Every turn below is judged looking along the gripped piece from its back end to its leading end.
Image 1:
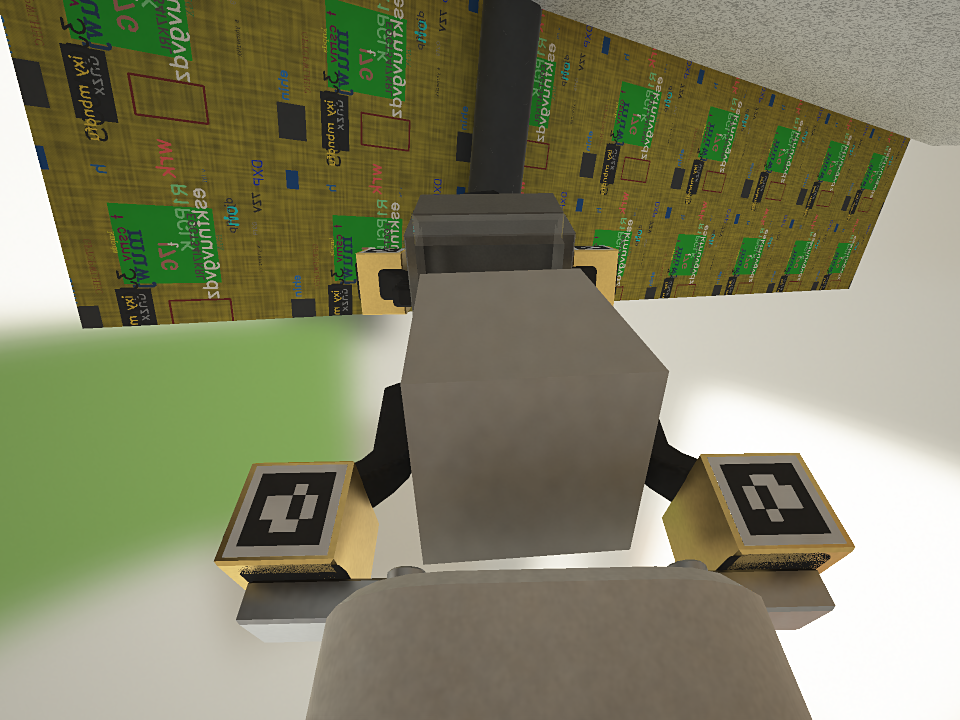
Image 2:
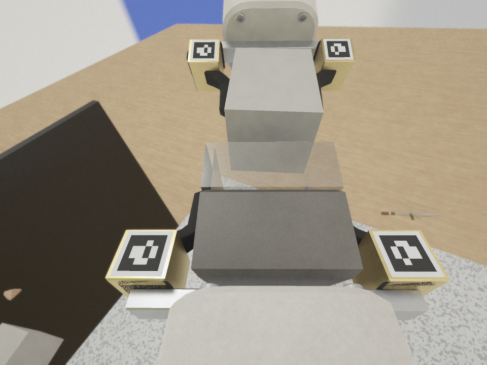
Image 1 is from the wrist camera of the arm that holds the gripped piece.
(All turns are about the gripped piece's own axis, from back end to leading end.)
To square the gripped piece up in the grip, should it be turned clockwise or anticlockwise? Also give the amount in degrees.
0 degrees

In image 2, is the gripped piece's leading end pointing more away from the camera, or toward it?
Toward
